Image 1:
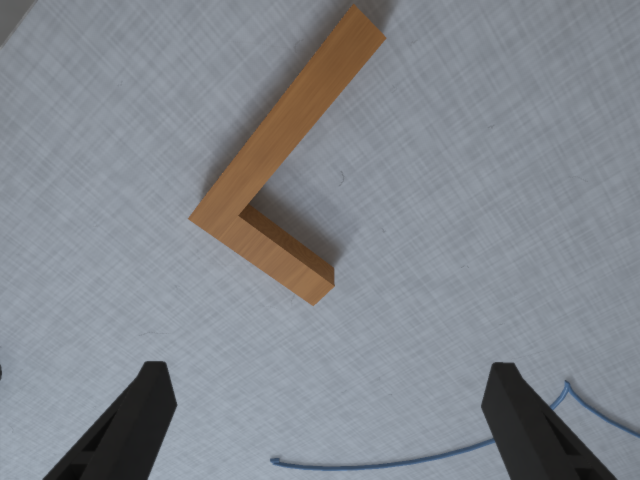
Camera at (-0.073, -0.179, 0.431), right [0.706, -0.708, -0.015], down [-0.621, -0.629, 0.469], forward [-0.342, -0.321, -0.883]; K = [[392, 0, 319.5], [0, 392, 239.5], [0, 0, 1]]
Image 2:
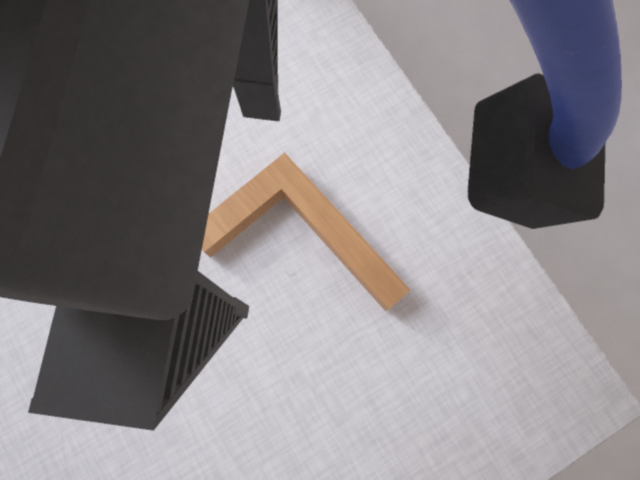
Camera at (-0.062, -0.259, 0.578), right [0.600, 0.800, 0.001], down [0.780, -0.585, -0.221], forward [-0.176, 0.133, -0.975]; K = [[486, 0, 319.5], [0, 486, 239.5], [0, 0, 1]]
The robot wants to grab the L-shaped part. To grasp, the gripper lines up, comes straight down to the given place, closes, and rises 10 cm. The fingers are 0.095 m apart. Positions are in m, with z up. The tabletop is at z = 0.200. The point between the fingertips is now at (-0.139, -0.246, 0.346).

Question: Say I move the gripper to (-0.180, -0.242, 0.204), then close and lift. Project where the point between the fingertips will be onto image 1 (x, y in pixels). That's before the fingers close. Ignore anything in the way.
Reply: (277, 239)

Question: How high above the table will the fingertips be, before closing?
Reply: 0.004 m

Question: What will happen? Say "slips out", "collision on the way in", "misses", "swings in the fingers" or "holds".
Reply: holds

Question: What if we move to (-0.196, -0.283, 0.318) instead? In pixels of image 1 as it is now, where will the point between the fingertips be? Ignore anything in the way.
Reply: (293, 439)

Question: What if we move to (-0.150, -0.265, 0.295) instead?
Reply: (339, 327)
